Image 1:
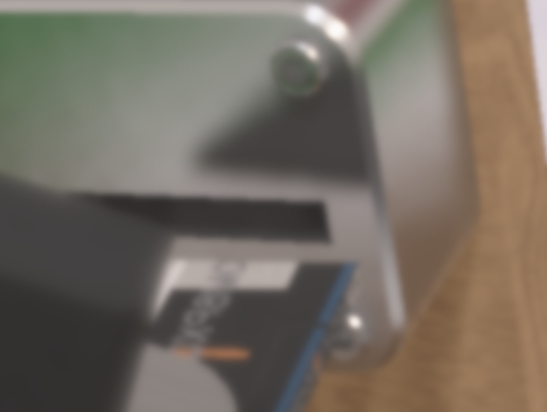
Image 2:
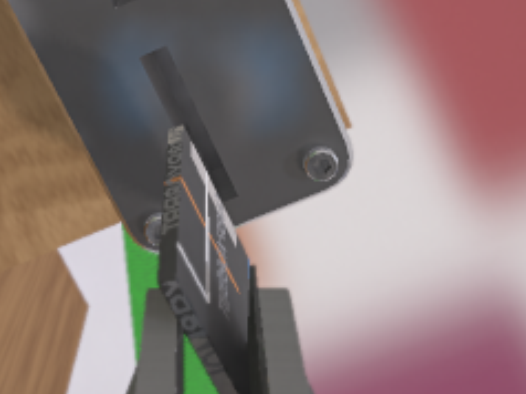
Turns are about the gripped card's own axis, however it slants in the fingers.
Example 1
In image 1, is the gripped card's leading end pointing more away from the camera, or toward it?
Away
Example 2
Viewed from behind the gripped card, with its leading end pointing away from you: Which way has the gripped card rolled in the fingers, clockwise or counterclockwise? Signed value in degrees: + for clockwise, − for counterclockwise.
-23
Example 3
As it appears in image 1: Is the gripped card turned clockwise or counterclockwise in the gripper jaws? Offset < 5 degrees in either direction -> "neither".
Counterclockwise
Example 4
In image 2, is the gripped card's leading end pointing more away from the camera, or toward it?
Away
